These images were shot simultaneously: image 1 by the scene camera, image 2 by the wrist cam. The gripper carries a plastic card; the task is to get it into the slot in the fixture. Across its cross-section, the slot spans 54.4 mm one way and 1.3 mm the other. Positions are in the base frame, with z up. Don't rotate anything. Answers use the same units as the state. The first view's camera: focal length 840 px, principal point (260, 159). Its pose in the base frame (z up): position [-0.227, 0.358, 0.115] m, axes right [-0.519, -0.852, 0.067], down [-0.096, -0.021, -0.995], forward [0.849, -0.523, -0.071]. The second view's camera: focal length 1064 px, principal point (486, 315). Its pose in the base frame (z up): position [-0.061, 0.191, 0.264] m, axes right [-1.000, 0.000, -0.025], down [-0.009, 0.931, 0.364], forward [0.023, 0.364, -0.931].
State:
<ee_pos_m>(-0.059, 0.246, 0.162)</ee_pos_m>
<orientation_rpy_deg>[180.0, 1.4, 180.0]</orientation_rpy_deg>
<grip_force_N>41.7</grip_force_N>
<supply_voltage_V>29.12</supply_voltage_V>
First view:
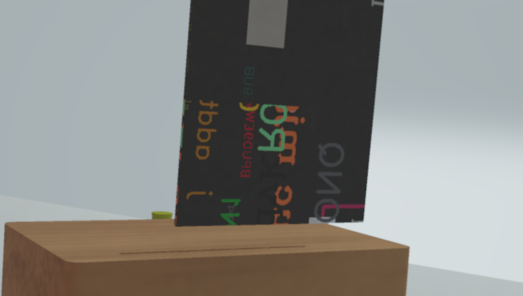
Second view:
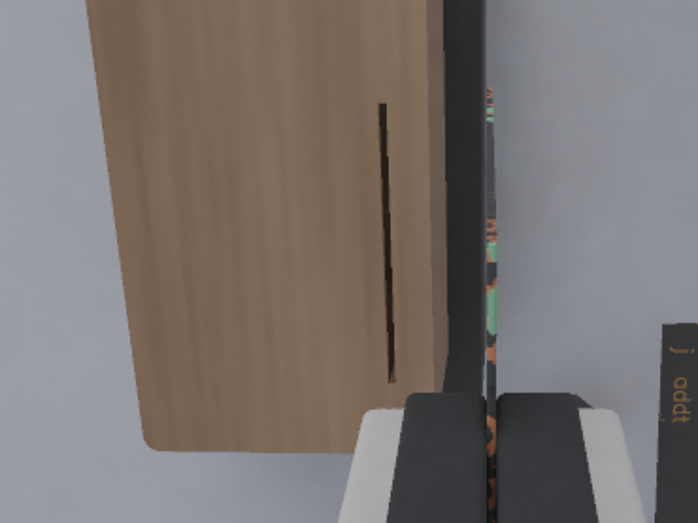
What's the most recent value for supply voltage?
29.12 V
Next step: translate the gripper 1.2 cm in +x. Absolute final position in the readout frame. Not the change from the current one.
(-0.047, 0.246, 0.162)
